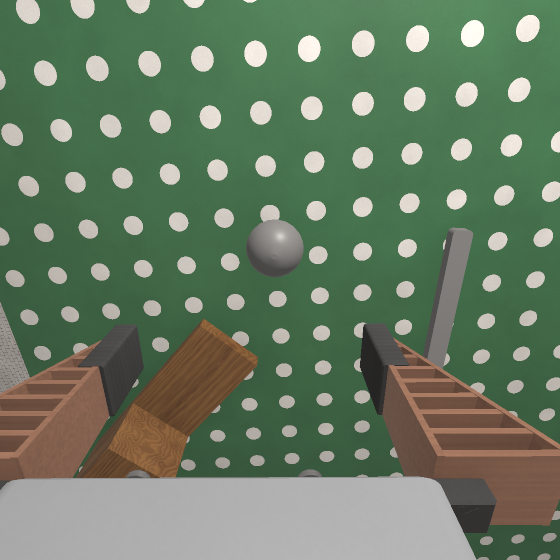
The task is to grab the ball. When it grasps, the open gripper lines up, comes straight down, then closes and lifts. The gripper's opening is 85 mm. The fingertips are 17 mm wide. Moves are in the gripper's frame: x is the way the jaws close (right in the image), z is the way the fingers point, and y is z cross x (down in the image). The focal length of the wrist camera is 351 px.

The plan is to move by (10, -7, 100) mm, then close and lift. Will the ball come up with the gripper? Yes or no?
No

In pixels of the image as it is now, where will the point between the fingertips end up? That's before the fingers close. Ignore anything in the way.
(278, 255)

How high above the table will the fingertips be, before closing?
38 mm

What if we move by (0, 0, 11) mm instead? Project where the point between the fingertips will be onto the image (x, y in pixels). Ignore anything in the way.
(253, 332)

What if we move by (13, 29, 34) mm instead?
(284, 361)

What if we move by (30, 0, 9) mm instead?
(326, 335)

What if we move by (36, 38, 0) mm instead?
(338, 423)

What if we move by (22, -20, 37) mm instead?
(302, 267)

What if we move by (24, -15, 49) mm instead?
(305, 267)

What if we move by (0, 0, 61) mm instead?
(259, 287)

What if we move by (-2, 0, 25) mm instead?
(250, 317)
